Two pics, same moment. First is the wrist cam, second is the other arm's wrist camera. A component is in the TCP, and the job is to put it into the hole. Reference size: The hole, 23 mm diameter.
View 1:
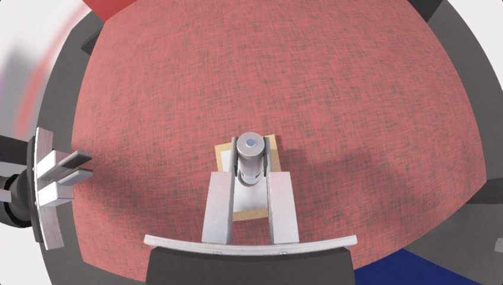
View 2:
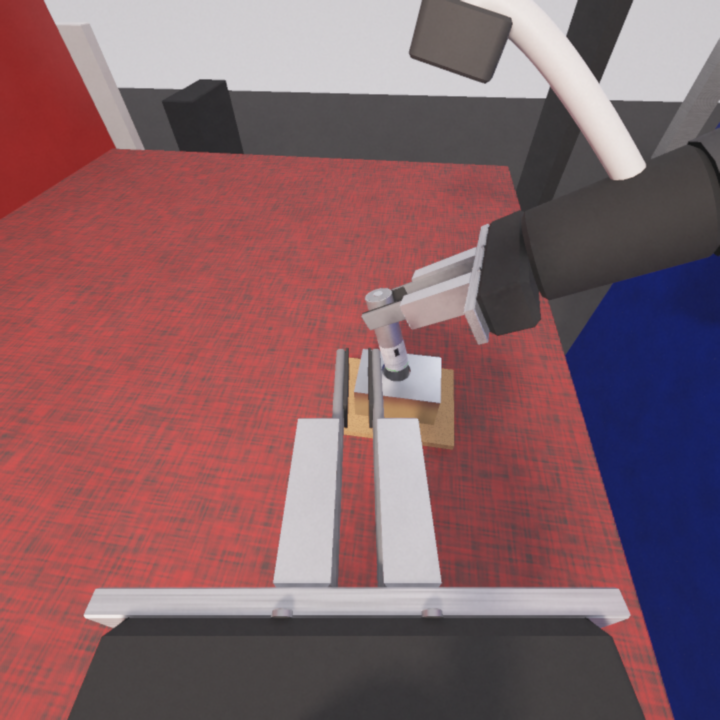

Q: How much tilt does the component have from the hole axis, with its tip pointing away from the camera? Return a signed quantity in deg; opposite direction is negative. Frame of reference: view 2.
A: -11
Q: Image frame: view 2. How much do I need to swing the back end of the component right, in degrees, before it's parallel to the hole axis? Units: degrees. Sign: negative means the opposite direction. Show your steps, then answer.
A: Tip at (397, 364)
50 mm back along its center line: (384, 316)
If it were straight, that would be at (401, 323)
The difference has a component of 18.2 px left
At about 1.27 px/mm, that's 18.2 / 1.27 = 14.3 mm
Its back end leans asin(14.3 / 50) = 17° that way, so its tip points right
So: 17
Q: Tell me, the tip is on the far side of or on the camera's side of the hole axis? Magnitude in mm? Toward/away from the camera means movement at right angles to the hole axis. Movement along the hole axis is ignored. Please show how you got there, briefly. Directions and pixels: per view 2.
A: Tip at (397, 364), hole at (396, 370)
Gap along the axis ≈ 4.6 mm
Pushed straight in, it lands at (396, 367)
Its miss has a component of 2.6 px away from the camera
Scale that way ≈ 0.87 px/mm
Offset = 2.6 / 0.87 = 3.0 mm
So: 3.0 mm to the far side
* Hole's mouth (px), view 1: (248, 175)
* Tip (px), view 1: (250, 175)
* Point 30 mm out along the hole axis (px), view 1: (244, 174)
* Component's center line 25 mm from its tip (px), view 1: (250, 166)
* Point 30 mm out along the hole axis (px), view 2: (398, 347)
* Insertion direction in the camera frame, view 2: [0.01, 0.64, 0.76]
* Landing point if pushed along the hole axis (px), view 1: (251, 175)
